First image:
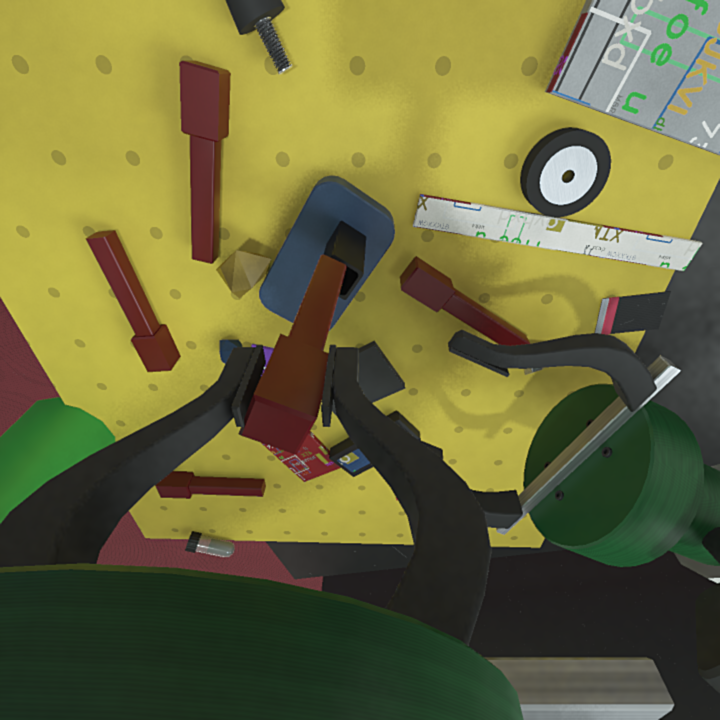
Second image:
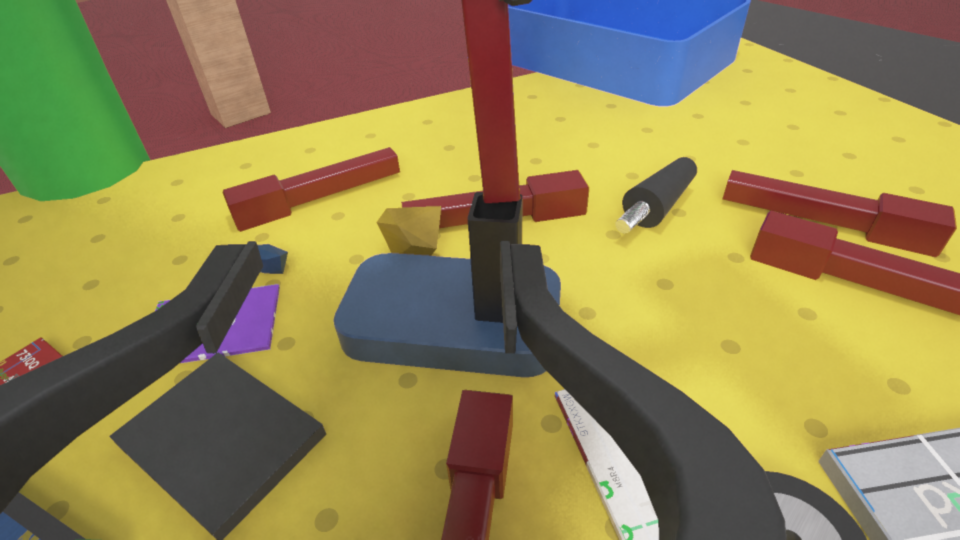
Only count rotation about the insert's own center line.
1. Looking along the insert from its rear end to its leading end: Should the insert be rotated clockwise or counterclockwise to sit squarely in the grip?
Counterclockwise
